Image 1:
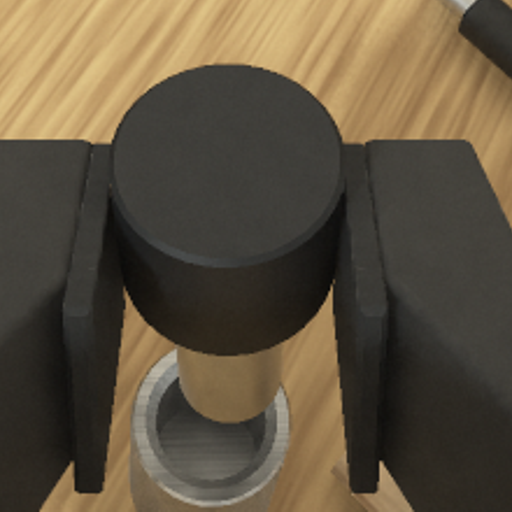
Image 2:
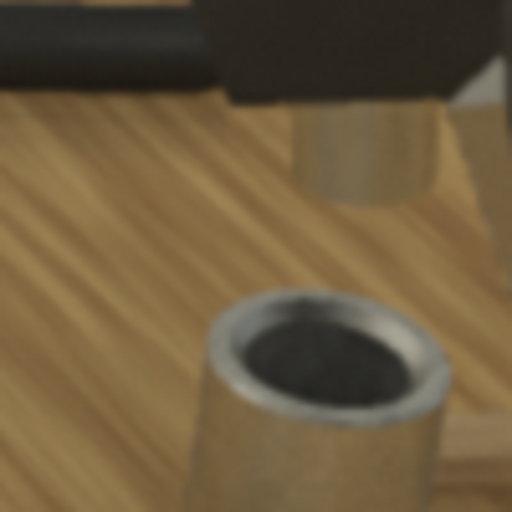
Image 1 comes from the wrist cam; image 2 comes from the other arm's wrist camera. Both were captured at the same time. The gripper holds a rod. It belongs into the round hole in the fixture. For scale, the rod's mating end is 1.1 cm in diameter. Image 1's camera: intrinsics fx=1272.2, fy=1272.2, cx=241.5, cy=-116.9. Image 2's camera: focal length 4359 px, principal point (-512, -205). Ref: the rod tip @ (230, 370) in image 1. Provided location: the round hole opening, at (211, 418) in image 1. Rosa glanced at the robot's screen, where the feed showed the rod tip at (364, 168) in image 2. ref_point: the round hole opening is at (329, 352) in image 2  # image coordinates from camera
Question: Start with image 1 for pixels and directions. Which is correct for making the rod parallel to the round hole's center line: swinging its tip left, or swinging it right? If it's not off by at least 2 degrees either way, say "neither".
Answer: left

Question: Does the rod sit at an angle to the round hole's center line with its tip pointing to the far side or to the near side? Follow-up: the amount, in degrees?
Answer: near side, 5 degrees

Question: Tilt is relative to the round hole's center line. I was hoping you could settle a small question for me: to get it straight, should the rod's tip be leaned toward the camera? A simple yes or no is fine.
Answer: No

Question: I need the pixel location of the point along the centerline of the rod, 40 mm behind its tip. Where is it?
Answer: (227, 158)

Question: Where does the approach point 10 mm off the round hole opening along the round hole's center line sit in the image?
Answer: (216, 389)

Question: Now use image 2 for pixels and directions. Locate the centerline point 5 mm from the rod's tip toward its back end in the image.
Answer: (365, 111)

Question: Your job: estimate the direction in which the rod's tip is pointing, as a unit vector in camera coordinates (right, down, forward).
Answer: [0.08, 0.89, 0.44]

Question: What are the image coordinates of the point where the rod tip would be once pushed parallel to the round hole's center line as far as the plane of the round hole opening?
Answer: (337, 347)

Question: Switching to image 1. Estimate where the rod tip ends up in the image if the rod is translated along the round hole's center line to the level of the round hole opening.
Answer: (221, 419)
